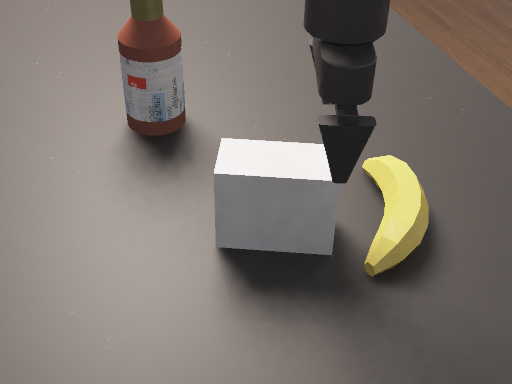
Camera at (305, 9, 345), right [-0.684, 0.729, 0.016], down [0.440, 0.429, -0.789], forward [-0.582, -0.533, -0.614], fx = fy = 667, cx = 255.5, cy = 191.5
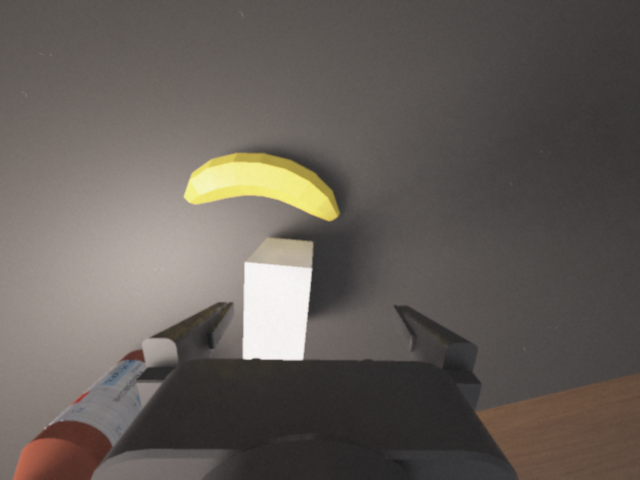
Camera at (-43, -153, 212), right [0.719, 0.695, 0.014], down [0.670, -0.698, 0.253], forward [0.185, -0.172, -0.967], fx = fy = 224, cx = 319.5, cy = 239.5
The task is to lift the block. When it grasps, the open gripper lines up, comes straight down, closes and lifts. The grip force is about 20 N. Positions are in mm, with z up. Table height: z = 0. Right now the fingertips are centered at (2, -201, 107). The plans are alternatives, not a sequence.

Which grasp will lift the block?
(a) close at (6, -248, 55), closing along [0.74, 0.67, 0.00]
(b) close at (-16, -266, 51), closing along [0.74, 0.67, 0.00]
(a)

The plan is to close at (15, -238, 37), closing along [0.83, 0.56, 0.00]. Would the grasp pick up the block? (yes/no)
yes

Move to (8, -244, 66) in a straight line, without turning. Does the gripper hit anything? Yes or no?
No

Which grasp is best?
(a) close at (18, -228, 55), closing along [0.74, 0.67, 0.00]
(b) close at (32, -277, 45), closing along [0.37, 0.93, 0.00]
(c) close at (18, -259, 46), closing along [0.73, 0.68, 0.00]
(c)

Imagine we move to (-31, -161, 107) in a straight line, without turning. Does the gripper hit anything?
No.

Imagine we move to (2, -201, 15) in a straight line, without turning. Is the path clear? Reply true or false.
false

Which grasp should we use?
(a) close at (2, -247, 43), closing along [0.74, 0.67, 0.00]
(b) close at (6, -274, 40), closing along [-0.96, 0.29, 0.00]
(a)

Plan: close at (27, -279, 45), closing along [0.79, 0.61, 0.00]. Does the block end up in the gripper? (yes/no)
yes

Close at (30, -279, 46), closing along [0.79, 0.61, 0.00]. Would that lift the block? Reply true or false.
true
